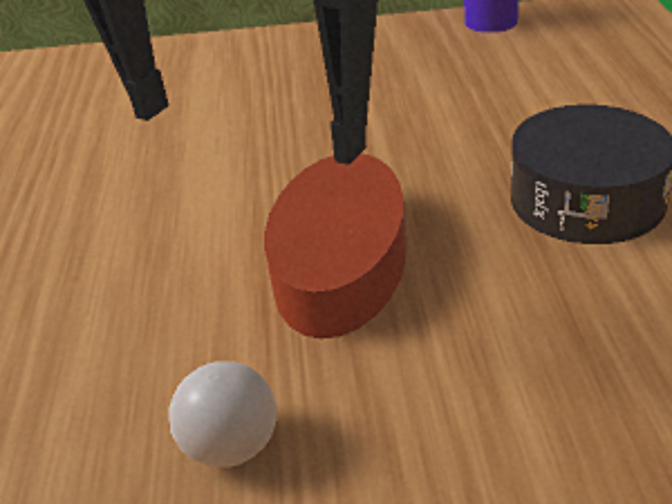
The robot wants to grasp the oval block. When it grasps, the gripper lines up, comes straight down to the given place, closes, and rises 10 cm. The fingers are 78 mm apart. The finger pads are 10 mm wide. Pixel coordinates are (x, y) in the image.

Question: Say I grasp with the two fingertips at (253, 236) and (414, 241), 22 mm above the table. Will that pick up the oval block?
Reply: Yes.
